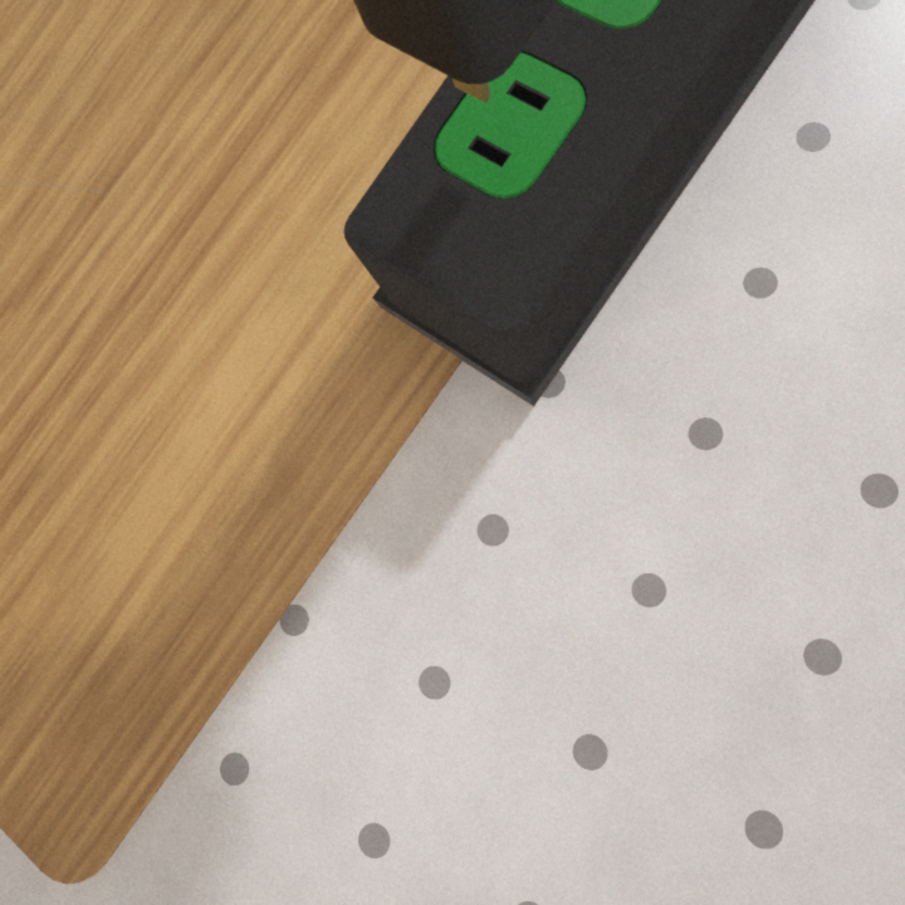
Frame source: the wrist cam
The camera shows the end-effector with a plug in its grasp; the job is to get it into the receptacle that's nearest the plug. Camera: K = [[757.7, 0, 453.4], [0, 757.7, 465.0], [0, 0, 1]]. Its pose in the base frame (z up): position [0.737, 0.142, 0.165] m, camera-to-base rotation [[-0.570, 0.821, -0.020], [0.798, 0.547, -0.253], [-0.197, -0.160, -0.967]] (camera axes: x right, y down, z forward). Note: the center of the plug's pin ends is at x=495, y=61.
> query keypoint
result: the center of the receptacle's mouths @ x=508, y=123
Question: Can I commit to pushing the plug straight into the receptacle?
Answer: Yes. It's lined up and straight, so guide it straight in.
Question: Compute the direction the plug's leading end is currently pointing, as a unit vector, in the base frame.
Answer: [0.00, 0.00, -1.00]
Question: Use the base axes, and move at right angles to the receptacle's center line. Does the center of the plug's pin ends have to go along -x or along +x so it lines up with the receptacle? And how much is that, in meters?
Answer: 0.000 m
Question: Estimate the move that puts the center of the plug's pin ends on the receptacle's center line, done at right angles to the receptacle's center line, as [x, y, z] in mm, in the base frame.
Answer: [0.0, 0.0, 0.0]
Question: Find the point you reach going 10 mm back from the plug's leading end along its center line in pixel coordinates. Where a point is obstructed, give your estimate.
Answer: x=485, y=16
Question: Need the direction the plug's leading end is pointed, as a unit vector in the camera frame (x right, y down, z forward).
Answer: [0.20, 0.16, 0.97]
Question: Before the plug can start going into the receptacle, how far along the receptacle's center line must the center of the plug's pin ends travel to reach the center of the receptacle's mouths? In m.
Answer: 0.017 m
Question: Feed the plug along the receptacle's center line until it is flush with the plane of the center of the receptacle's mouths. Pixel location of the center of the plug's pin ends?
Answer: x=508, y=123
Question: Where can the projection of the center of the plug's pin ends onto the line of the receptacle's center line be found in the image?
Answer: x=495, y=60
